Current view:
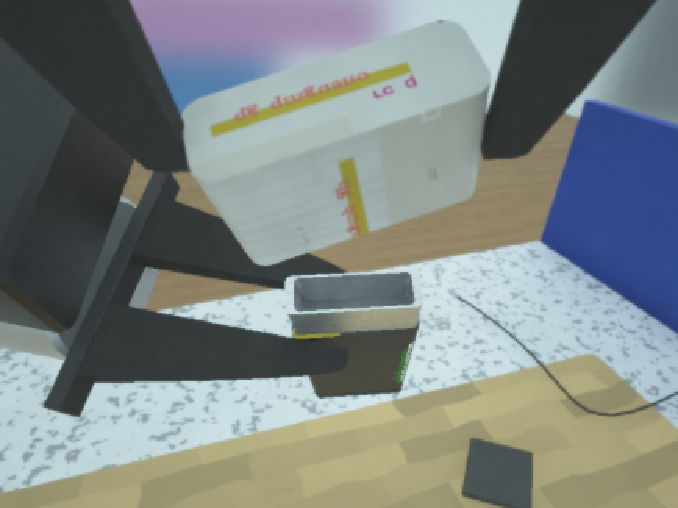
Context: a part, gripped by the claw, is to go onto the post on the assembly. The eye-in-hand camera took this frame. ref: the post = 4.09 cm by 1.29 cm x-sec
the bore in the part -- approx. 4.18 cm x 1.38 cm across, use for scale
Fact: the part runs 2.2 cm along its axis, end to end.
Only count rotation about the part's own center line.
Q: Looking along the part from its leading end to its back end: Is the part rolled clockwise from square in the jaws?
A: yes
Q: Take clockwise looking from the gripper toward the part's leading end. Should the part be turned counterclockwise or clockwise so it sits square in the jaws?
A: clockwise
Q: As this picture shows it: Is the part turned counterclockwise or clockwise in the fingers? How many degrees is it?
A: counterclockwise, 13°
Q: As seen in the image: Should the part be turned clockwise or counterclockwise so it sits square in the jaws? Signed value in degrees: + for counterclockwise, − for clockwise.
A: -13
